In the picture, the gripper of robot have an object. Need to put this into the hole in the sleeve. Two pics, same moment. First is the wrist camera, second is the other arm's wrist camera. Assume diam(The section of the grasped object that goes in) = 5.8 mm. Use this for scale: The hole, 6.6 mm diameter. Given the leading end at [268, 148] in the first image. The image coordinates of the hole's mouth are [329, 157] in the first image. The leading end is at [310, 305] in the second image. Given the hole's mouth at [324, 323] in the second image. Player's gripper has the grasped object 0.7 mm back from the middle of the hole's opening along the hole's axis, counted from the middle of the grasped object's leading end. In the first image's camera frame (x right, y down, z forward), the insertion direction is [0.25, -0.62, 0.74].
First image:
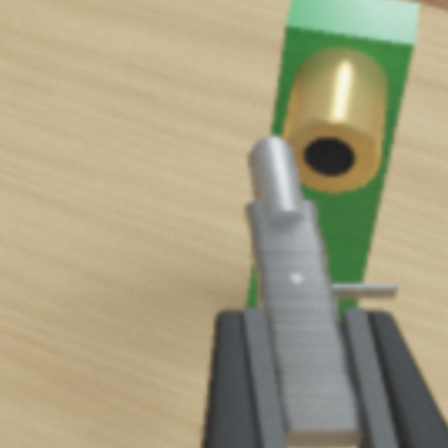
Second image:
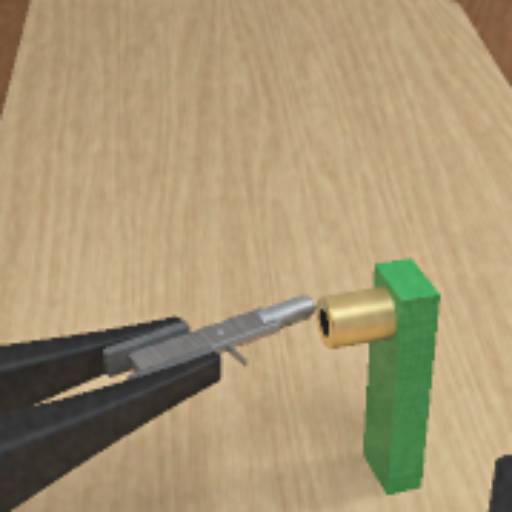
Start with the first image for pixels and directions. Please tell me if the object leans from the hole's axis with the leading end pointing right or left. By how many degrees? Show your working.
Leading end at [268, 148]
30 mm back along its center line: [302, 329]
If it were straight, that would be at [233, 319]
The difference has a component of 69.8 px right
At about 9.22 px/mm, that's 69.8 / 9.22 = 7.6 mm
Its tail end leans asin(7.6 / 30) = 15° that way, so its leading end points left
Answer: left, 15 deg
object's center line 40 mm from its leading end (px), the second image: [155, 360]
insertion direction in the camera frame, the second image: [0.92, -0.16, 0.35]
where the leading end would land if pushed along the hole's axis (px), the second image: [313, 304]
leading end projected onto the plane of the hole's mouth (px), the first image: [269, 144]
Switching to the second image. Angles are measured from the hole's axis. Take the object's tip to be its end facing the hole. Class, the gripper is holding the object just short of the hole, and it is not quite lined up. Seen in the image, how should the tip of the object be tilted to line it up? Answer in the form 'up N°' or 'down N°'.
down 9°
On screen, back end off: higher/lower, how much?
Lower, 9°
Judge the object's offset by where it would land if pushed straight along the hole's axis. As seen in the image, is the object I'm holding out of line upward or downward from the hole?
upward
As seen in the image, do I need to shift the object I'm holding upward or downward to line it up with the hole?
downward
